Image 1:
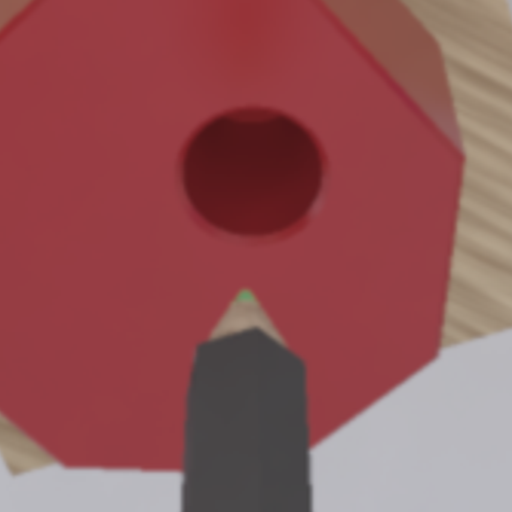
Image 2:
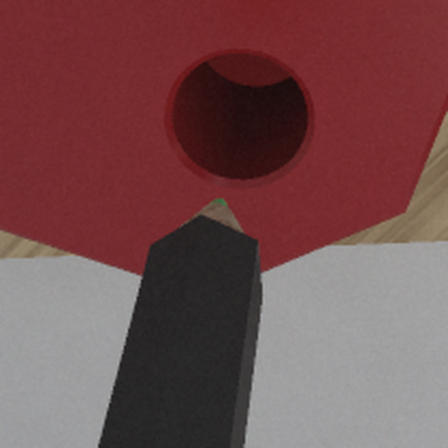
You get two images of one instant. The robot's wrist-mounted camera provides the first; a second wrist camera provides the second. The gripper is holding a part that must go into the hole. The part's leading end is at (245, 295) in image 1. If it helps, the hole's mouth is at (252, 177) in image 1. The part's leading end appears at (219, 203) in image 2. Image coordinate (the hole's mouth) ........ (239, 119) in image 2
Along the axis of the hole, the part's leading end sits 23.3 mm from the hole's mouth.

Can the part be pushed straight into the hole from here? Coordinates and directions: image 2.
Yes. It's lined up and straight, so push it straight in.
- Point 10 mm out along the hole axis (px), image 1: (252, 223)
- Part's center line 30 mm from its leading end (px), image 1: (245, 487)
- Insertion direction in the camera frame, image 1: [0.00, -0.58, 0.82]
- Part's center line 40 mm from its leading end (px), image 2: (177, 424)
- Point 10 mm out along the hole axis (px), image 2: (232, 156)
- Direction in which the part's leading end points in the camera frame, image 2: [0.14, -0.42, 0.90]
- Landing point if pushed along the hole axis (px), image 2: (236, 112)
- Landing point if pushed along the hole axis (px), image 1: (245, 181)
